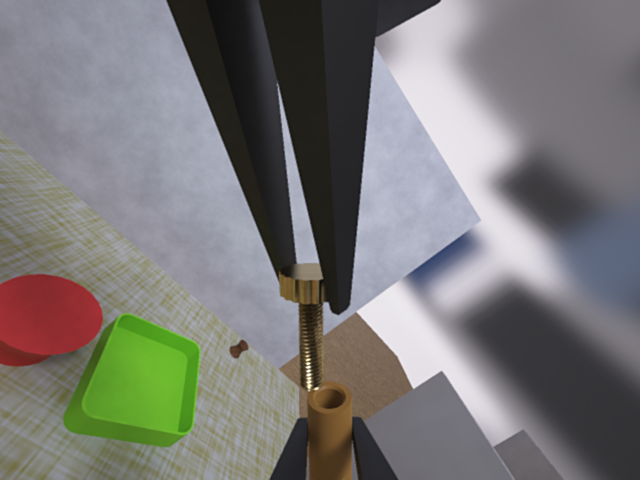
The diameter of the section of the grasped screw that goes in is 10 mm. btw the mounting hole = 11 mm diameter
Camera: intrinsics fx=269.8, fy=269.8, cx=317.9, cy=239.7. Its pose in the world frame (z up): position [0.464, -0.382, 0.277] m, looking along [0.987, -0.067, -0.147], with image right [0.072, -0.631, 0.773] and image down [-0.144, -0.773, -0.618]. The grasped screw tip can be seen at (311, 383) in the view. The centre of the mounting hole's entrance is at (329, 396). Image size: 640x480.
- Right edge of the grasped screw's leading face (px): (322, 383)
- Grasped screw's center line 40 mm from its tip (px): (310, 289)
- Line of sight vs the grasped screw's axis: 52°
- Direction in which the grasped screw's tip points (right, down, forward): [0.00, 0.99, 0.17]

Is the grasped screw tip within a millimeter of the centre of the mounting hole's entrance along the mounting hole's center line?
Yes
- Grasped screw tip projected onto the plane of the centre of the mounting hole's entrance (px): (311, 384)
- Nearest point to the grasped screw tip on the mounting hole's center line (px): (329, 394)
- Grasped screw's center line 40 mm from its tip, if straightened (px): (309, 289)

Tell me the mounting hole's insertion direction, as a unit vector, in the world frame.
[0.00, -0.79, -0.62]

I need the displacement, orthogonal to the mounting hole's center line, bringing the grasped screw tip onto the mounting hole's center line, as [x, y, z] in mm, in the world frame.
[-6.4, -4.7, 6.0]

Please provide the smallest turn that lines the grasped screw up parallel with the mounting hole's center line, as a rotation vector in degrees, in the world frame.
[-1, 1, -1]

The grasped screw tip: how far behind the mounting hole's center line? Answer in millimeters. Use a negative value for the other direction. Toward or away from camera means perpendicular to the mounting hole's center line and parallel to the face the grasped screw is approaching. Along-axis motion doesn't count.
6.9

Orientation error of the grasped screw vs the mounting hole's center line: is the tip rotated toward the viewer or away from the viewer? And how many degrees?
Away, 1°

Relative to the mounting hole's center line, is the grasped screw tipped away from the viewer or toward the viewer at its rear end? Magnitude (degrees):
Toward, 1°
